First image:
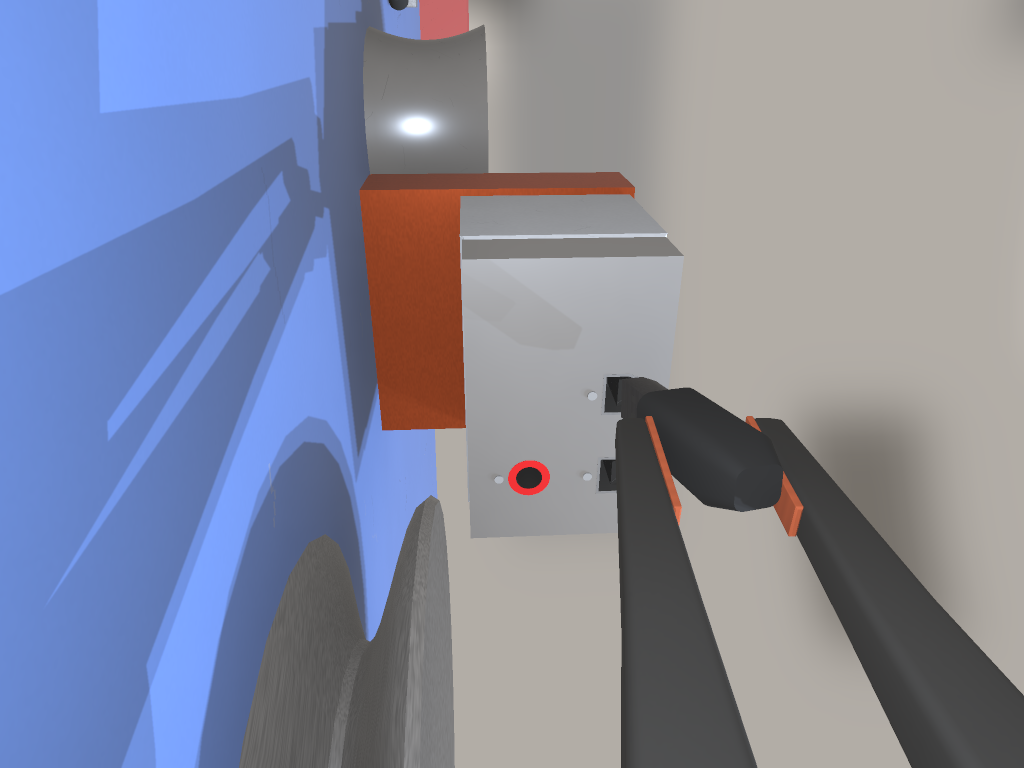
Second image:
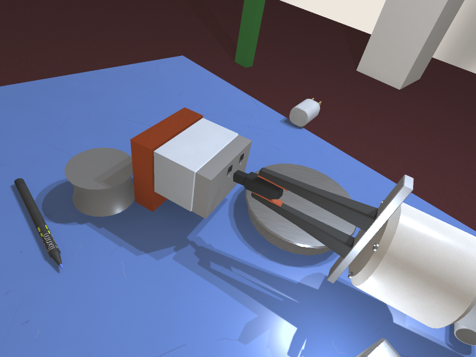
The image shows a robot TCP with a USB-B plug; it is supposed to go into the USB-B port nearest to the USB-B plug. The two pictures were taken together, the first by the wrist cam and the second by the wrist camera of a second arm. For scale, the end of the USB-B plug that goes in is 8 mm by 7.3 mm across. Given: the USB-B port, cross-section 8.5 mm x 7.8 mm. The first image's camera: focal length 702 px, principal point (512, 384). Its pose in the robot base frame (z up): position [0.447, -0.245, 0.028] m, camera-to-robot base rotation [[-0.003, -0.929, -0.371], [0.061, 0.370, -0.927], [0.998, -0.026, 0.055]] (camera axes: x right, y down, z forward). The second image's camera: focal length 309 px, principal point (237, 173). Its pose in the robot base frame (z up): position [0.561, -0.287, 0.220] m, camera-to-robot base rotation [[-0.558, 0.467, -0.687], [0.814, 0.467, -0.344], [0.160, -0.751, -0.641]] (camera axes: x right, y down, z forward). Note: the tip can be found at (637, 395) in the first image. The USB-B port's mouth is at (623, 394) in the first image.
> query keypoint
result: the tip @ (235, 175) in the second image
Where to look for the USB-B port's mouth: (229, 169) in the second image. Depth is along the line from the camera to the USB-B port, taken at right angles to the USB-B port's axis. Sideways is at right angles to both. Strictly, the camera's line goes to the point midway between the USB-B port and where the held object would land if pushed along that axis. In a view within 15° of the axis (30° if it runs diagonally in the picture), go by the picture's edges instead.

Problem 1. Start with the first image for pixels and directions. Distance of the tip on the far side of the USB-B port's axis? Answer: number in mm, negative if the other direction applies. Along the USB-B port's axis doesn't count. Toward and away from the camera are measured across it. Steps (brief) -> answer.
The first image: tip at (637, 395), USB-B port at (623, 394)
The second image: tip at (235, 175), USB-B port at (229, 169)
Let g be the gap along the axis, d the offset away from the first image's camera, and s the offset to the right in the first image
s ≈ 2.5 mm
In the first image it looks 1.3 mm out along the axis: 0.51 g + 0.86 d - 0.01 s = 1.3
In the second image it looks 6.2 mm out along the axis: 0.95 g + 0.12 d - 0.28 s = 6.2
Solving: g = 7.6 mm, d = -3.0 mm
So: -3.0
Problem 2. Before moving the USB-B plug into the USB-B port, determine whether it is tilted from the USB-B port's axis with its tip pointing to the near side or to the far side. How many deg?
2° to the far side
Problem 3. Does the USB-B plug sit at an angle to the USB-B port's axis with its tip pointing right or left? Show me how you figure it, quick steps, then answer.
Tip at (637, 395)
30 mm back along its center line: (718, 457)
If it were straight, that would be at (678, 483)
The difference has a component of 46.7 px right
At about 6.32 px/mm, that's 46.7 / 6.32 = 7.4 mm
Its tail end leans asin(7.4 / 30) = 14° that way, so its tip points left
So: left
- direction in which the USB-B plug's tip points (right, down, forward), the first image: [-0.27, -0.31, 0.91]
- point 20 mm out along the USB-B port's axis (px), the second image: (251, 180)
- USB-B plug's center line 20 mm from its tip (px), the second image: (256, 183)
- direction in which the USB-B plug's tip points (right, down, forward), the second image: [-0.80, -0.32, 0.50]
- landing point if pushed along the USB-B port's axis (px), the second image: (227, 171)
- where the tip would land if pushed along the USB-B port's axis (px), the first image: (629, 378)
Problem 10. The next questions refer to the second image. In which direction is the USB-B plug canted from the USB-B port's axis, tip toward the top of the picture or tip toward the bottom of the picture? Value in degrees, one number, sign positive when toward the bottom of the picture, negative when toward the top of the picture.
3
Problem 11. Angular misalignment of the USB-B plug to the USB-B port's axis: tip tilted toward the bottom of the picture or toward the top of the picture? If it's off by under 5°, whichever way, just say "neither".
neither
